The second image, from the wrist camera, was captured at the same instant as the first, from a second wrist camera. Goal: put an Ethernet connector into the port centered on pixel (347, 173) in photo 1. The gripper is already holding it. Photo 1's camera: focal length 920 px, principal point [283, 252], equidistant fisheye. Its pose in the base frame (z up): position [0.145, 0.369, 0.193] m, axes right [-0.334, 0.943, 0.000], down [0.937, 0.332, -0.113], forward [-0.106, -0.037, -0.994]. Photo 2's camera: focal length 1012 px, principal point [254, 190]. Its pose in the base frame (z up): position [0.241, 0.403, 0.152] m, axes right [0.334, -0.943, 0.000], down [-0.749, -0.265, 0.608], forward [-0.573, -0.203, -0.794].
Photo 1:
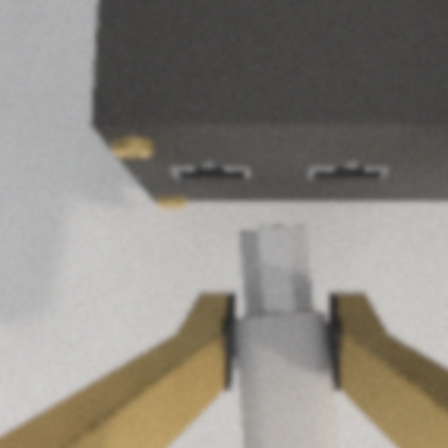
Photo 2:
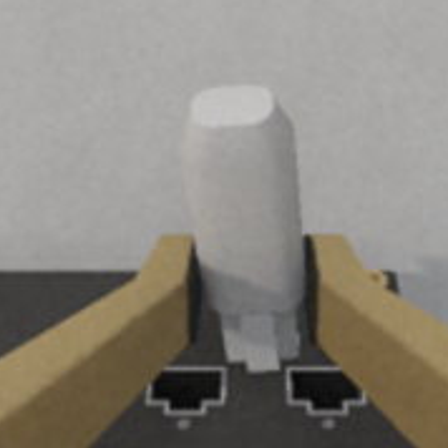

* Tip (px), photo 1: [272, 232]
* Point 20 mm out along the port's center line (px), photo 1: [348, 286]
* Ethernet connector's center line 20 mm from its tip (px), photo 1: [282, 346]
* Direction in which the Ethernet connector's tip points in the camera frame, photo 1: [-0.09, -0.97, 0.24]
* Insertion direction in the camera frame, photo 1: [0.00, -0.99, 0.11]
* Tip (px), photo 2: [263, 344]
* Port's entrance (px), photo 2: [186, 385]
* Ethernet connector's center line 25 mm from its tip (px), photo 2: [250, 243]
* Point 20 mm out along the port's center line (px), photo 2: [181, 301]
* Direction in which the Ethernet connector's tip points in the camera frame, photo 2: [0.09, 0.71, 0.70]
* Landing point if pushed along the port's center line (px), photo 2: [262, 387]
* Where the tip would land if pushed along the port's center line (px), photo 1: [272, 173]
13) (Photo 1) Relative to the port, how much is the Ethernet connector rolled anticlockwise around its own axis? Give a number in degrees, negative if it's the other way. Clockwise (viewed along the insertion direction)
0
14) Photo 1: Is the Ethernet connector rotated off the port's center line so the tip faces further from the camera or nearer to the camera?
Further
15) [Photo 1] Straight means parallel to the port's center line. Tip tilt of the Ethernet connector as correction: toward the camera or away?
As correction, the tip should be tilted 7° toward the camera.
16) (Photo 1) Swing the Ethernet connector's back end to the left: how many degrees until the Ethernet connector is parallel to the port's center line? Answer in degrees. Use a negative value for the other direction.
5
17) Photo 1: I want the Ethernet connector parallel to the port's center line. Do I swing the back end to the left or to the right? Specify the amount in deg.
Left, 5°
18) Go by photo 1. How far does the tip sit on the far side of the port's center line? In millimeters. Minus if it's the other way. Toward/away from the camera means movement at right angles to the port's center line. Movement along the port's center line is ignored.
-1
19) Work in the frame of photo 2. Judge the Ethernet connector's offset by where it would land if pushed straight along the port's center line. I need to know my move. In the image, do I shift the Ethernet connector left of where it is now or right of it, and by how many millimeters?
Left of it, 13 mm
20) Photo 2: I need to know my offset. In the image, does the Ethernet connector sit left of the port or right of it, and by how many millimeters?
Right of it, 13 mm
